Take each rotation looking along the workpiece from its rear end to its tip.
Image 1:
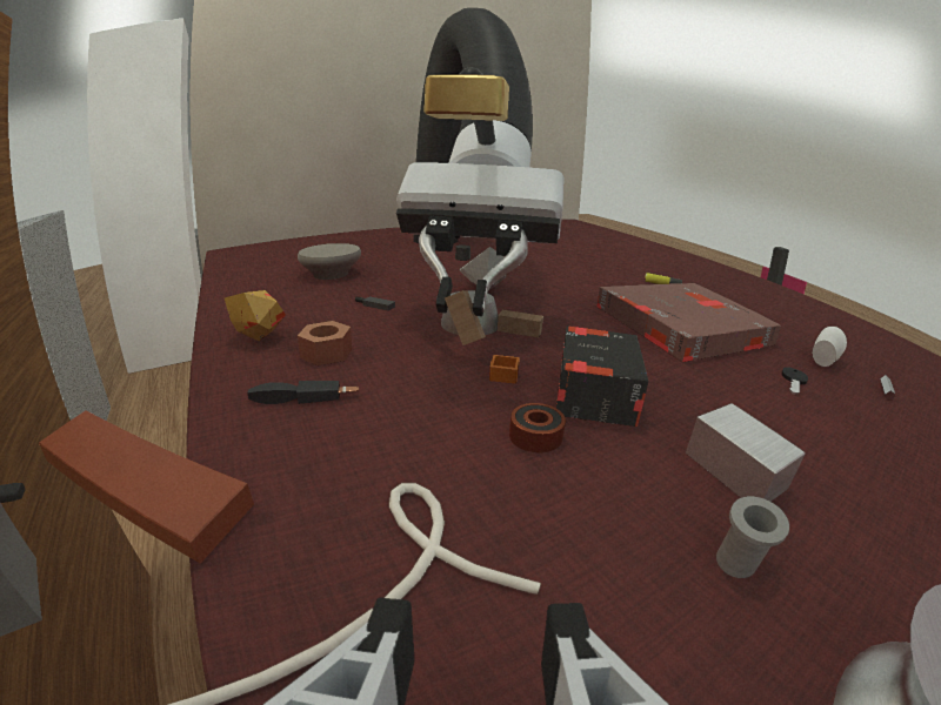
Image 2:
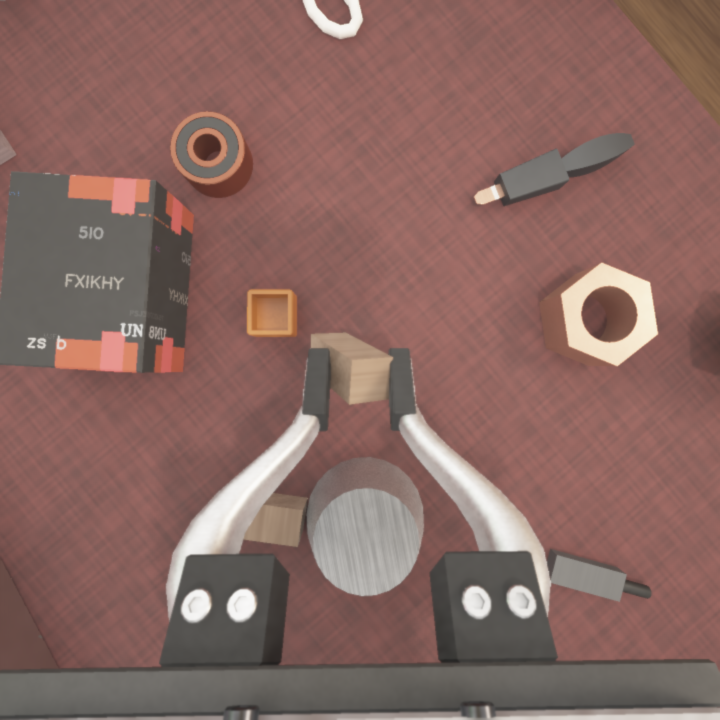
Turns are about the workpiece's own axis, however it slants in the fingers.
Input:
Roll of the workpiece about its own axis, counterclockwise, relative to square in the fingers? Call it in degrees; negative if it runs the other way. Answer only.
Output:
-5
